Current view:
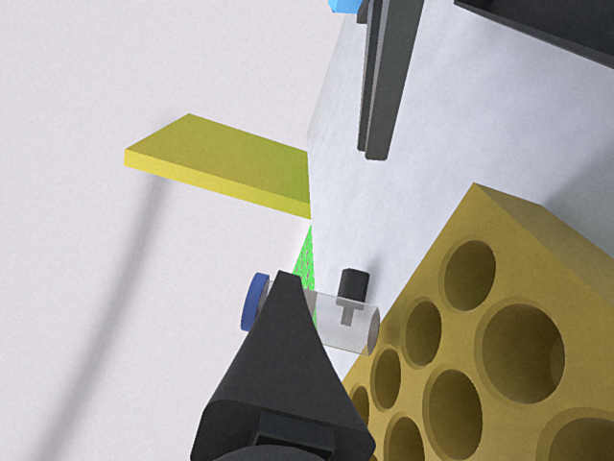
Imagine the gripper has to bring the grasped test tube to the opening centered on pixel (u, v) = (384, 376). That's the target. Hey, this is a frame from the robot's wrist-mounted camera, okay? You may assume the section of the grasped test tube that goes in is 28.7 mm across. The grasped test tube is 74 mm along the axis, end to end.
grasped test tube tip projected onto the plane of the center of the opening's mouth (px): (388, 334)
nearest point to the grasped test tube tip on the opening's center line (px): (369, 373)
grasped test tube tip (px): (373, 331)
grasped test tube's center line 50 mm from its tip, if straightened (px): (291, 311)
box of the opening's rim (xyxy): [371, 347, 399, 408]
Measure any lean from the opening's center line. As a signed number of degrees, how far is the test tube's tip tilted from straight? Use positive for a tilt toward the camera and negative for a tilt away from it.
+12°
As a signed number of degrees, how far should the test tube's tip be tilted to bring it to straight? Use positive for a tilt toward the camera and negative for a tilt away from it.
-12°
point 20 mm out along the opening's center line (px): (351, 369)
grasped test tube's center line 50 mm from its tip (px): (289, 310)
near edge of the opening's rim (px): (398, 382)
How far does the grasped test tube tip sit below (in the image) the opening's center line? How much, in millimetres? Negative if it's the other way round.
-23
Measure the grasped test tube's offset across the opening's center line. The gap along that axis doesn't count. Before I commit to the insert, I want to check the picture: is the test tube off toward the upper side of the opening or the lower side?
It's off toward the upper side in the picture.
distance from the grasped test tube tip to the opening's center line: 23 mm
